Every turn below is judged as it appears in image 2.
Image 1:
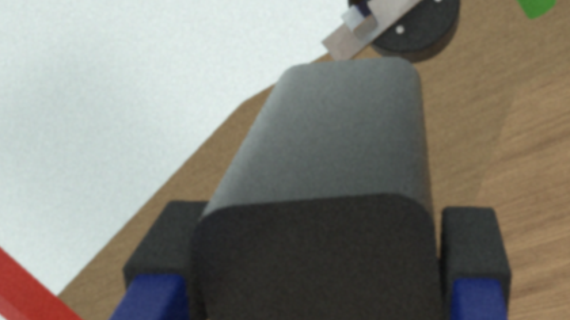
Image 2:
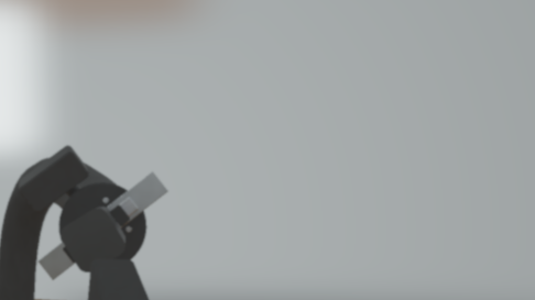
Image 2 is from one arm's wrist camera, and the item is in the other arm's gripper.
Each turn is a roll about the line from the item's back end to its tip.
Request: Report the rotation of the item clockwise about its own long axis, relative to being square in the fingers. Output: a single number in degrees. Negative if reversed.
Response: +7
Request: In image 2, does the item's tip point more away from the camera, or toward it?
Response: Toward
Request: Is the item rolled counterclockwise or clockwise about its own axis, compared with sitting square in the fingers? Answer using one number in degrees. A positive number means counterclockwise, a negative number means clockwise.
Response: -7
